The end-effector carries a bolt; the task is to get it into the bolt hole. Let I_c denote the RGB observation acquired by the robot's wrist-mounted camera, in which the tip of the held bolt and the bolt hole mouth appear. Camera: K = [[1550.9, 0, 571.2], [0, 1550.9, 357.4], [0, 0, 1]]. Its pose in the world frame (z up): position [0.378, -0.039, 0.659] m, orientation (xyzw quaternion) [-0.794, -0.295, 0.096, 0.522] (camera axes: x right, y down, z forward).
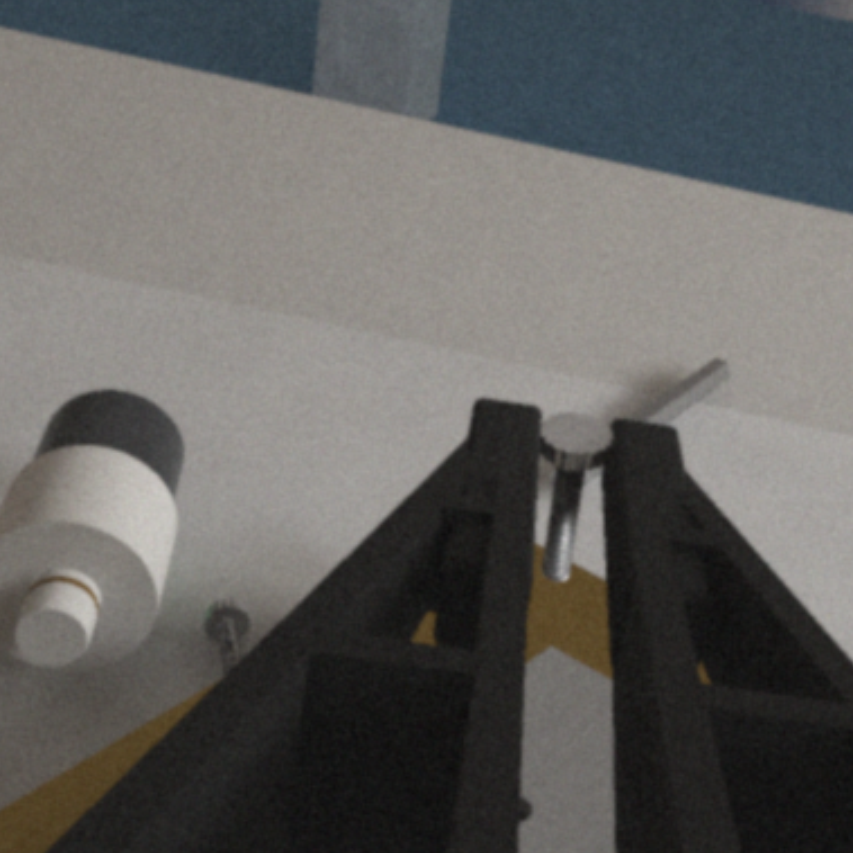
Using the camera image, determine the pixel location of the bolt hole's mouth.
(513, 808)

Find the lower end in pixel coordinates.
(555, 572)

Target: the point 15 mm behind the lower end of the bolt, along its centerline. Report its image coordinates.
(573, 453)

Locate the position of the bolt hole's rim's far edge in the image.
(516, 795)

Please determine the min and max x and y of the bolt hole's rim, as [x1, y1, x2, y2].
[494, 794, 532, 822]

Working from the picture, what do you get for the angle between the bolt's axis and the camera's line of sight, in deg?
51 degrees

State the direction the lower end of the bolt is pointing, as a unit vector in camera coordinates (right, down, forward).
[-0.12, 0.85, 0.51]

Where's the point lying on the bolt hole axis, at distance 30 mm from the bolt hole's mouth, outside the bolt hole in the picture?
(554, 581)

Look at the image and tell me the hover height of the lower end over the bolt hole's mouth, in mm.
29 mm

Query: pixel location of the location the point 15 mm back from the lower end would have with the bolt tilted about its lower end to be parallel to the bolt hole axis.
(578, 446)

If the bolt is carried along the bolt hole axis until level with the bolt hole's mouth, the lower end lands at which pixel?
(515, 789)

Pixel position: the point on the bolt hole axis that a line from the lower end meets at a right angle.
(553, 589)

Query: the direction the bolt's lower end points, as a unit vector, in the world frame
[-0.02, 0.09, -1.00]

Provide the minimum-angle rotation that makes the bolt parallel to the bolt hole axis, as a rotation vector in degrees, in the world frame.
[-5, -1, 0]

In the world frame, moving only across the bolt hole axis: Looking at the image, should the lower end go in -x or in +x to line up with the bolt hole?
+x

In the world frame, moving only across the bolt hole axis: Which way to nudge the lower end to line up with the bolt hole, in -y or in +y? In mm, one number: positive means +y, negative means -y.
-3

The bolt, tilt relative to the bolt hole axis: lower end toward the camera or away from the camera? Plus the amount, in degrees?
away, 5 degrees

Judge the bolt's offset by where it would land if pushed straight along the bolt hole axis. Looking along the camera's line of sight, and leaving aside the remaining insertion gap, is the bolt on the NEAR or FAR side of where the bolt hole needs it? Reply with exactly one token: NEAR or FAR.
FAR

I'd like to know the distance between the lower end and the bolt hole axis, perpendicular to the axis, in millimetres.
3 mm
